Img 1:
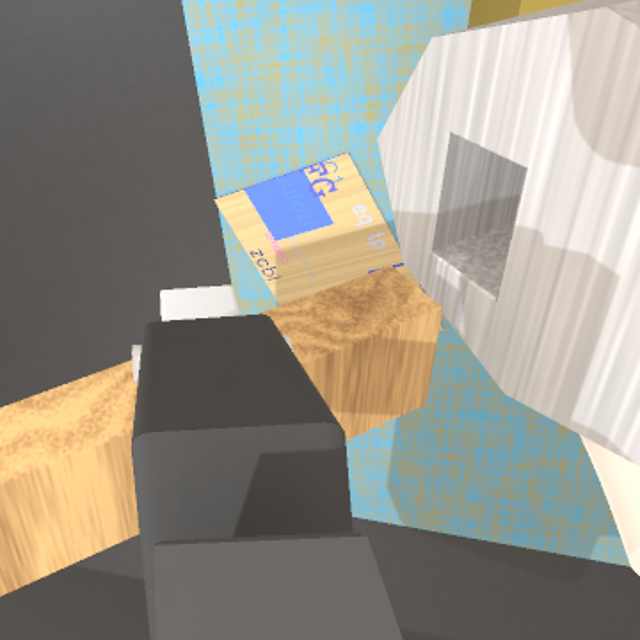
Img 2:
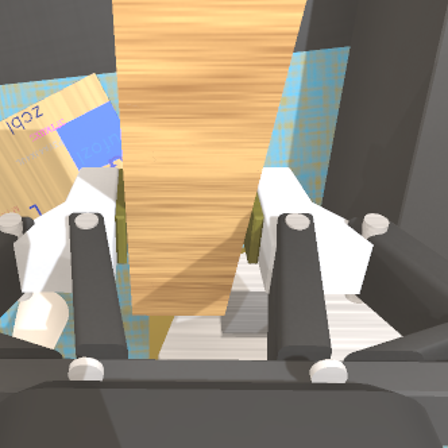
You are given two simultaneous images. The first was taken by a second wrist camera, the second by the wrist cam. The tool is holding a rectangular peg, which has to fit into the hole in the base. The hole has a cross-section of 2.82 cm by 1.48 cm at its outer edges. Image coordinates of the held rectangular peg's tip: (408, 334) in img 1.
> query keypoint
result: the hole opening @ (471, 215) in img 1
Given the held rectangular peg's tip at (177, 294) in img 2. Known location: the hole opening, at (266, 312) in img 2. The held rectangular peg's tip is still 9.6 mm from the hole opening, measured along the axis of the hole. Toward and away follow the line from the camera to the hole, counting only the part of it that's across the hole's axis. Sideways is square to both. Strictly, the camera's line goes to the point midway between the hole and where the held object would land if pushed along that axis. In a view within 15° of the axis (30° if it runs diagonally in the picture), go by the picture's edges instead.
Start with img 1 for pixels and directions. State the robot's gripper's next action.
Shift the rectangular peg 15.5 mm toward the top of the picture and 22.7 mm to the near side. Then guide it straight in.
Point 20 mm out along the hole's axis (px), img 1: (383, 246)
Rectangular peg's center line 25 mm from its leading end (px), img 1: (303, 377)
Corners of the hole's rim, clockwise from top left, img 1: (448, 132), (524, 169), (495, 299), (429, 251)
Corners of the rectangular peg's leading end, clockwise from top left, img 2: (133, 274), (221, 275), (224, 315), (132, 315)
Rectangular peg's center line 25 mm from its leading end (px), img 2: (181, 252)
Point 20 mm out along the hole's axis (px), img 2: (278, 283)
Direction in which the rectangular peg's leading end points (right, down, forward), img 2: [0.02, 0.60, 0.80]
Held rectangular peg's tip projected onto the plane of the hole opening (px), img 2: (176, 308)
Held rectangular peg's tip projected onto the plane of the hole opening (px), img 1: (445, 319)
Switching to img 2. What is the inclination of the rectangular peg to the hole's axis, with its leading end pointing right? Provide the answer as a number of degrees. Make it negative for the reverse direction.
0.0
